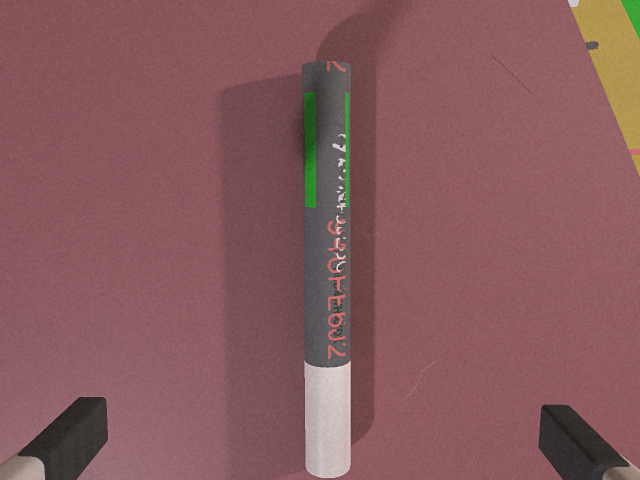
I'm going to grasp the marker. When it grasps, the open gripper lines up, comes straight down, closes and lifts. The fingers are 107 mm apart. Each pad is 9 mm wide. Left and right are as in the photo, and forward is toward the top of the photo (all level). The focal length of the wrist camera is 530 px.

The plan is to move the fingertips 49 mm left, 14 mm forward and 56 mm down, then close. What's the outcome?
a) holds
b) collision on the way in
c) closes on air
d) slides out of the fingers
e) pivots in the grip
b
